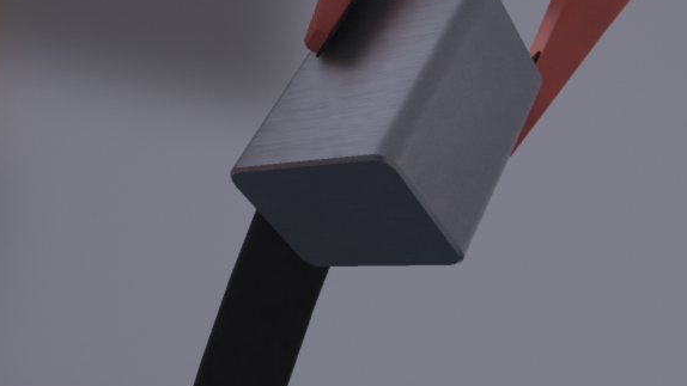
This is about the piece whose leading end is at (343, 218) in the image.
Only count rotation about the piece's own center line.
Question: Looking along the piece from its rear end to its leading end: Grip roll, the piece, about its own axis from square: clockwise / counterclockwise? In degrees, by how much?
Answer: 31° counterclockwise
